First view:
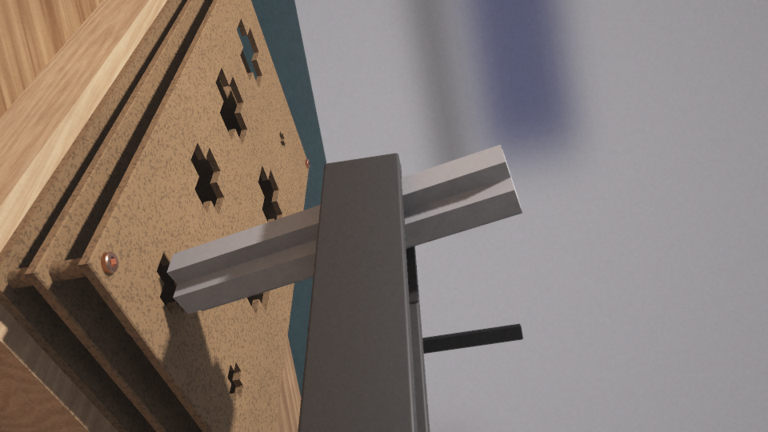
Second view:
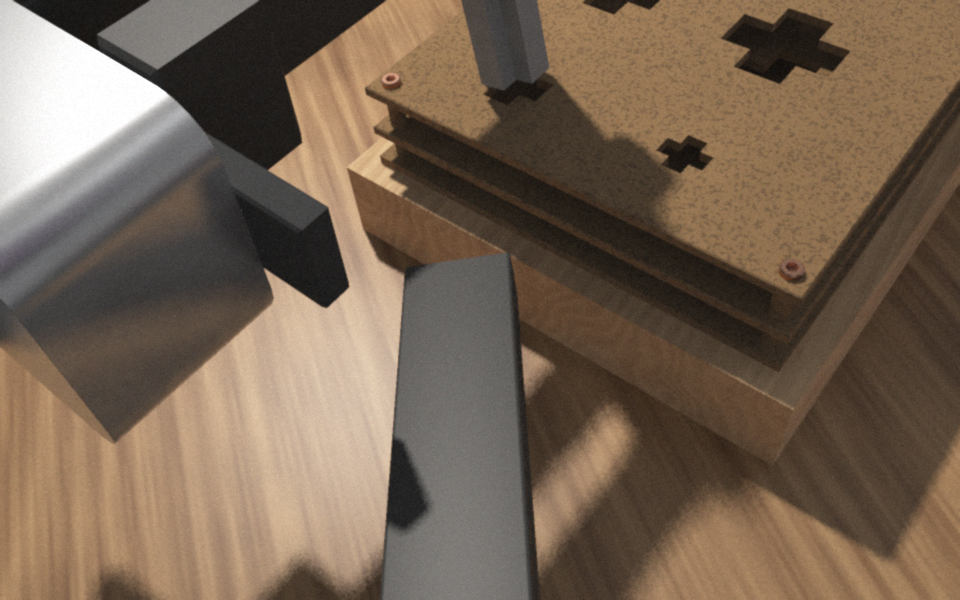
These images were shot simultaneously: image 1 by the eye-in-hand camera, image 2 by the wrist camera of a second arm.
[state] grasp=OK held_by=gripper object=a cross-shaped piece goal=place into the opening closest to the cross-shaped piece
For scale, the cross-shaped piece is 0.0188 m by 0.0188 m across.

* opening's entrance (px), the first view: (174, 282)
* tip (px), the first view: (187, 283)
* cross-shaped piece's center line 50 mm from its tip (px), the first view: (334, 236)
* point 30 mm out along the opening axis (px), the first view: (266, 267)
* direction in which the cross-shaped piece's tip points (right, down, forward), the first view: [-0.93, 0.30, 0.22]
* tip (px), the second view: (513, 69)
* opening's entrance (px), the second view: (516, 80)
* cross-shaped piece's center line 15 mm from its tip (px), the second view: (503, 19)
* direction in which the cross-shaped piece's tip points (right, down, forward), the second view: [0.21, 0.69, 0.69]
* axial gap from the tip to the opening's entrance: 5 mm
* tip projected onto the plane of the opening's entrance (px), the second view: (514, 82)
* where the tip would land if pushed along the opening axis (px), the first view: (173, 285)

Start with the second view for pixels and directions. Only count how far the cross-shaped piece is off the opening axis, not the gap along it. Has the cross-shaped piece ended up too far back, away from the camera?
No

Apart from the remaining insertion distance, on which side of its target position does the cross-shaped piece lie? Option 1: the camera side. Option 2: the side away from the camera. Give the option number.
1

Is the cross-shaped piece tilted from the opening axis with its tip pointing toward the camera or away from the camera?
toward

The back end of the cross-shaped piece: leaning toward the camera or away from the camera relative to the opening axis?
away

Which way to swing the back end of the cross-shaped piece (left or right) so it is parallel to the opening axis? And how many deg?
right, 8°

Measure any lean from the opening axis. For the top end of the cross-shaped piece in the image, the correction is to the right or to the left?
right
